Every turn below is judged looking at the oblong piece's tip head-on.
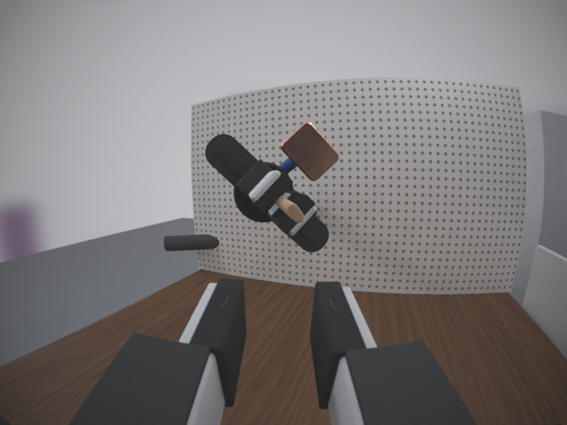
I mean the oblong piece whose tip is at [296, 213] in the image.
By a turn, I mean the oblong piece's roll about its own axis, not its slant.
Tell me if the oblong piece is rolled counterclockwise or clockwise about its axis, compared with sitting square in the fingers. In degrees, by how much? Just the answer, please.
Clockwise, 11°

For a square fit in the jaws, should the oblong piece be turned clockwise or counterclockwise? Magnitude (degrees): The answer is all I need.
Counterclockwise, 11°
